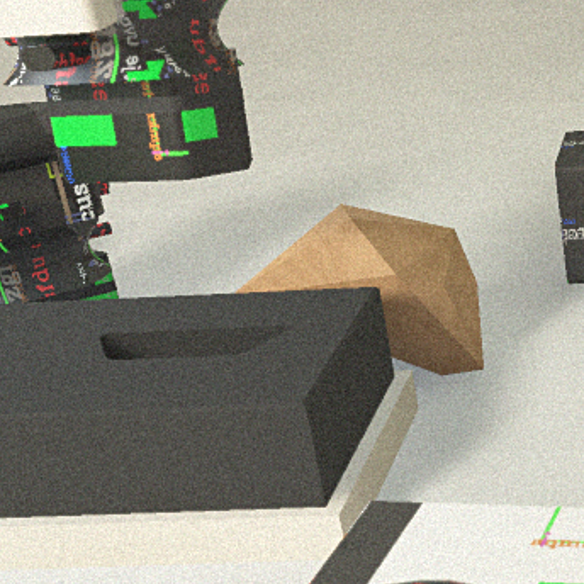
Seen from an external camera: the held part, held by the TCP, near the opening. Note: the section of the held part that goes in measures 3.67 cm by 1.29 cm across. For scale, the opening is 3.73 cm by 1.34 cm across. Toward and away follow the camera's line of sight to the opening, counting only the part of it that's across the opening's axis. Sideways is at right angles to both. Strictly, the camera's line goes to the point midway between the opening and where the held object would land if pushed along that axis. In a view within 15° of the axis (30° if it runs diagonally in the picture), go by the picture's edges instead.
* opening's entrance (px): [185, 343]
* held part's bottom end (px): [144, 176]
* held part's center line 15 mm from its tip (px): [129, 89]
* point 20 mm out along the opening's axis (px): [160, 240]
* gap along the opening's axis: 0.0310 m
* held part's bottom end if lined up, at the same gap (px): [146, 180]
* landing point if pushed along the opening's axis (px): [184, 338]
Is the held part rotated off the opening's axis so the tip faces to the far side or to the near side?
near side
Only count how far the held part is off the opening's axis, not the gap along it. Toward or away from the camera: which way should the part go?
Toward the camera
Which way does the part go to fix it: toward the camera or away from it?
Toward the camera, 2.7 mm.
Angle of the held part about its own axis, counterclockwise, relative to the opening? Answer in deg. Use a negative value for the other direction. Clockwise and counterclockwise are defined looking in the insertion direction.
-9
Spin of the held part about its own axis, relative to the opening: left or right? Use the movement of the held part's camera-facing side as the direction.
left
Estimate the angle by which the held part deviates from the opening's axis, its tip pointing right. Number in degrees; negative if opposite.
-3
